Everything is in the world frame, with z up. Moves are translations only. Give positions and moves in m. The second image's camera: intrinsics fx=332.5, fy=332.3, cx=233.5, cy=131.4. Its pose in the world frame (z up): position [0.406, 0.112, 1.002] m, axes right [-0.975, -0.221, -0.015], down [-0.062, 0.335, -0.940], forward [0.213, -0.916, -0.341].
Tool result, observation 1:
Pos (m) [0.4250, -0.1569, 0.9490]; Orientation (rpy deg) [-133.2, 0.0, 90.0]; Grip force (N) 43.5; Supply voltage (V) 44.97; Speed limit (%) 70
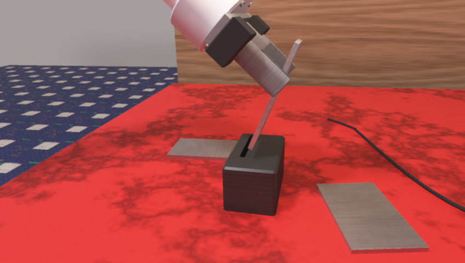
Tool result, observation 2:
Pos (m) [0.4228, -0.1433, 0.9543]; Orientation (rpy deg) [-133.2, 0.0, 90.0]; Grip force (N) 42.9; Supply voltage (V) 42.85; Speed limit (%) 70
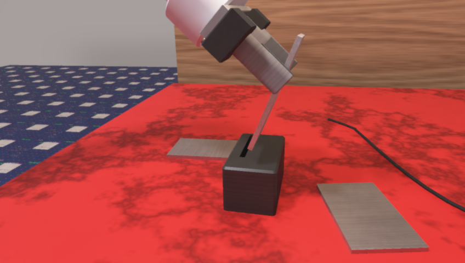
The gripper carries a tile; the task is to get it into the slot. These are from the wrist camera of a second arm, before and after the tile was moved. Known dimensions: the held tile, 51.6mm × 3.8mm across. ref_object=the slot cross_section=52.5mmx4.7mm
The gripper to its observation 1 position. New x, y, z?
[0.4250, -0.1569, 0.9490]
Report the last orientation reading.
[-133.2, 0.0, 90.0]
